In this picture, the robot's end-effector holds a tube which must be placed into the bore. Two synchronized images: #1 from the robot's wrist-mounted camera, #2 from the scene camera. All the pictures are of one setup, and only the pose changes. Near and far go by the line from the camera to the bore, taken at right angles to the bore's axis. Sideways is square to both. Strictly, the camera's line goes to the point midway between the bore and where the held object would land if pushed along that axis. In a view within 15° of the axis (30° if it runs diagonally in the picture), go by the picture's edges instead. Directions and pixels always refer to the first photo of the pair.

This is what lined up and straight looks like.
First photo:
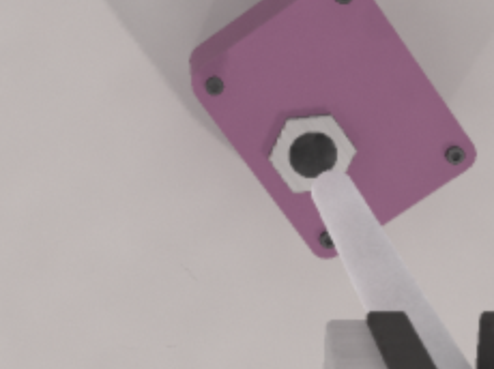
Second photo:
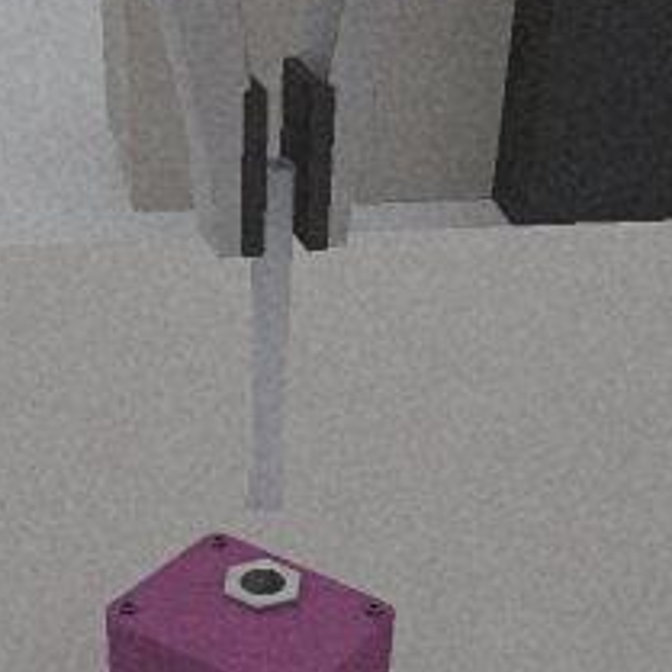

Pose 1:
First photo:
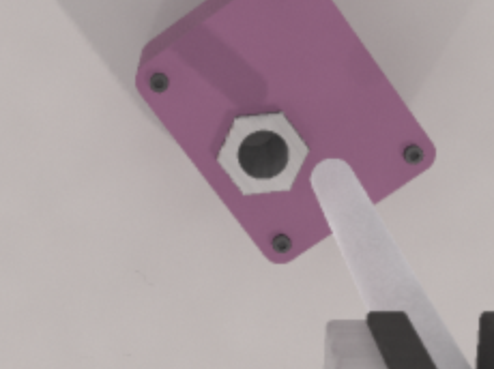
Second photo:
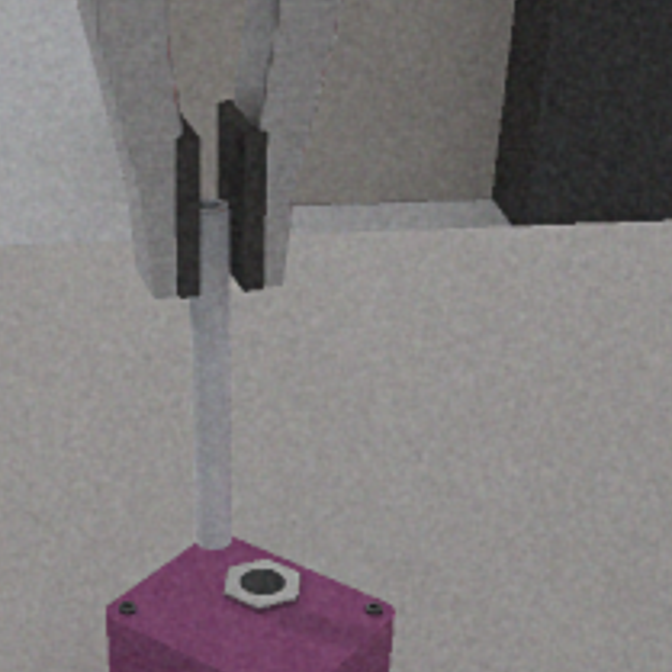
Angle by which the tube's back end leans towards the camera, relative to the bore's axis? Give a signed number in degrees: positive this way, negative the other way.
-2
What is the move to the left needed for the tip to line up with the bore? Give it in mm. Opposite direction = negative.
+12
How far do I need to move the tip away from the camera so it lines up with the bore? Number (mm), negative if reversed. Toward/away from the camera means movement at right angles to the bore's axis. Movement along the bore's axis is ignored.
-6

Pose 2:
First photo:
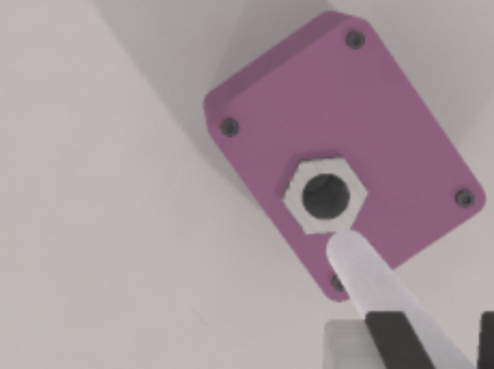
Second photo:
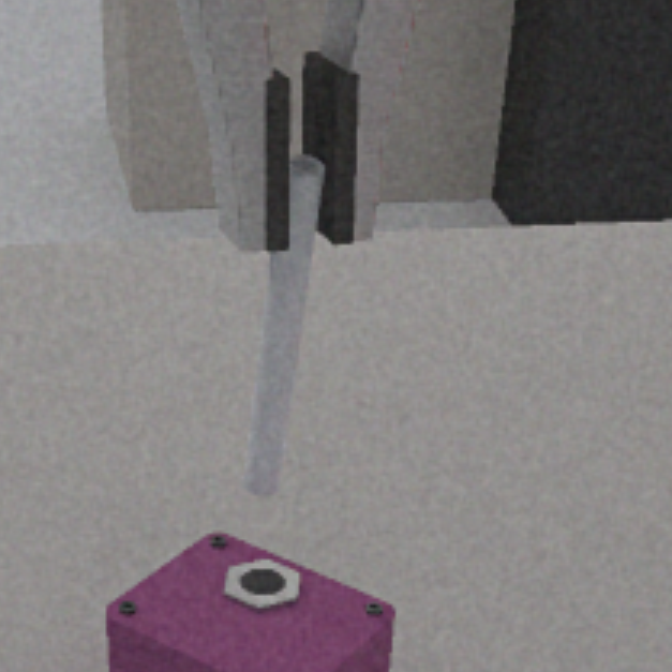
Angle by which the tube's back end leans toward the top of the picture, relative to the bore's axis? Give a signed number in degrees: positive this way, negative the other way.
+7
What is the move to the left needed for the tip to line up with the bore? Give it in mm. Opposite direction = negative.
0
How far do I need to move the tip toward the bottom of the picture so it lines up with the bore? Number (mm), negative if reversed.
-4

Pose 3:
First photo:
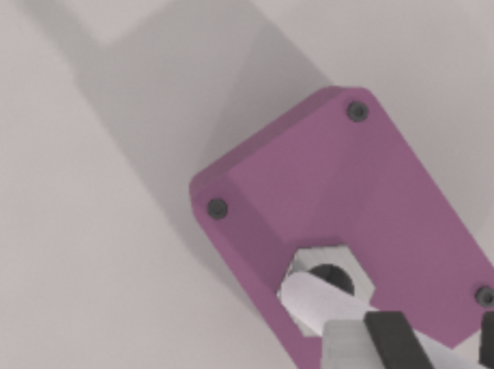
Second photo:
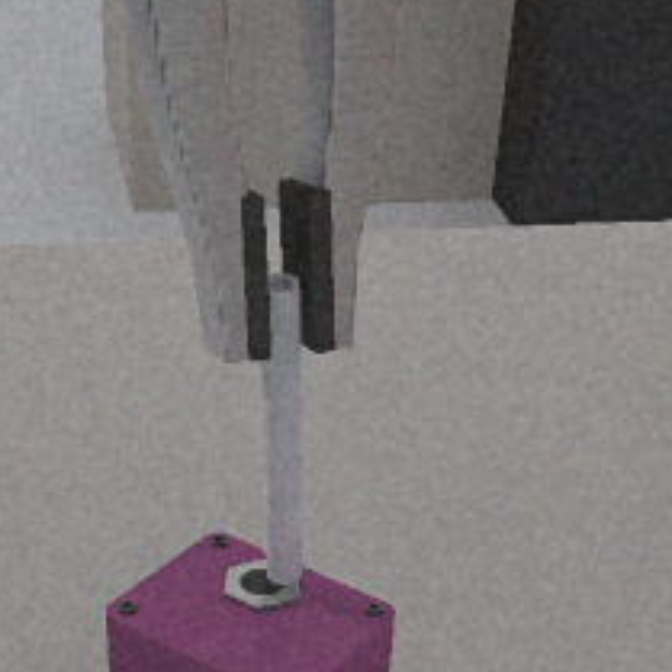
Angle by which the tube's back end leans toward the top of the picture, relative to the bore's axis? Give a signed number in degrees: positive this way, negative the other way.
+6
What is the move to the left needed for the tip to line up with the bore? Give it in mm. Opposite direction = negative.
-6
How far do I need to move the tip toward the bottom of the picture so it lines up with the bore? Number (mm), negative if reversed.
0
